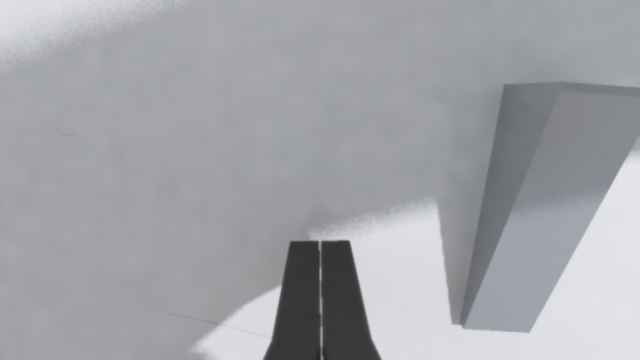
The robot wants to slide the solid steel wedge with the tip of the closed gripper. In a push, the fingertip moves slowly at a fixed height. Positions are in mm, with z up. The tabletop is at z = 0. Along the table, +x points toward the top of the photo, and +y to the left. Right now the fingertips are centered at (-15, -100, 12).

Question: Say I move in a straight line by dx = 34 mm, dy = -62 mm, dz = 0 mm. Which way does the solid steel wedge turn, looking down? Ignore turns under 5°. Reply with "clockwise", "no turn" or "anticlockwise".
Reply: clockwise

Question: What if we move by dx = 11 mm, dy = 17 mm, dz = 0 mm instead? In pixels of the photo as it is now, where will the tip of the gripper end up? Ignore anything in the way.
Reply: (258, 223)
